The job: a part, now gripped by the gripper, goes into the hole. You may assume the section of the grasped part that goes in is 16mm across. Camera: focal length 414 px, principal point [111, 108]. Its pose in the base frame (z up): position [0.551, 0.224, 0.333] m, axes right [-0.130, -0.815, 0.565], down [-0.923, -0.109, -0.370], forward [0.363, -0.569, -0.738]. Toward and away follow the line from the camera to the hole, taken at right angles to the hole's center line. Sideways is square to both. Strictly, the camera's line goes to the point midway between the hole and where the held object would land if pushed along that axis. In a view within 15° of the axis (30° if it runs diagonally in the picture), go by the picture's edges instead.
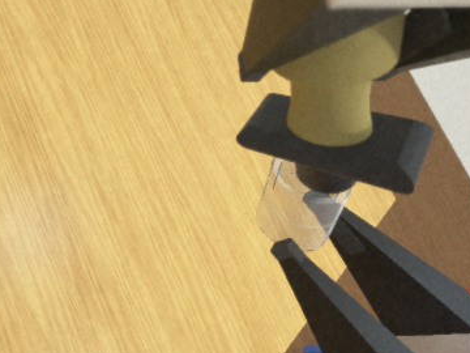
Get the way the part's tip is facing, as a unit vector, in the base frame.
[-0.55, -0.63, -0.55]

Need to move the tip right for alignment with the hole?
No

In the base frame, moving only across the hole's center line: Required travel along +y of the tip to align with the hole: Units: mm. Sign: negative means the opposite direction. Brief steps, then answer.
Move right ≈ -3.7 mm, along [-0.59, -0.44, 0.68]
Move to the far side ≈ 6.1 mm, along [0.61, -0.79, 0.01]
y: -3.7 × -0.44 + 6.1 × -0.79 = -3.2 mm
=> -3.2

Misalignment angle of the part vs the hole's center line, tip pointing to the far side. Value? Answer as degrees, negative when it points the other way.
+10

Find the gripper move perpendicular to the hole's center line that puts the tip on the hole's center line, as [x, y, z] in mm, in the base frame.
[5.9, -3.2, -2.4]

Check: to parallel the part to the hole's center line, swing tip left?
Yes

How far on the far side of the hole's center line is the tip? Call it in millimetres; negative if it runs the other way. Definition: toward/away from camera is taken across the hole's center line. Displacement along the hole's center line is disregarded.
-6.1

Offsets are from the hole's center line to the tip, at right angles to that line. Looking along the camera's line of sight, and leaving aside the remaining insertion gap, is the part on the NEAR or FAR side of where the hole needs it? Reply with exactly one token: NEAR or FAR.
NEAR

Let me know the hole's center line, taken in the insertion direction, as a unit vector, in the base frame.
[-0.53, -0.42, -0.74]
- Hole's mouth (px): [310, 174]
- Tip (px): [326, 173]
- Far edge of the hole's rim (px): [317, 157]
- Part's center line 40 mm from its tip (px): [329, 53]
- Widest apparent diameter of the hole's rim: 66 px
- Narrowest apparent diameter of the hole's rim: 38 px
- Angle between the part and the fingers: 40°
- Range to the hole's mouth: 14.3 cm
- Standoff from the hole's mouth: 7.5 mm
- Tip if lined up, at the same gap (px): [317, 156]
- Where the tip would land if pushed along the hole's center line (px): [318, 191]
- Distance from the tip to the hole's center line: 7.2 mm
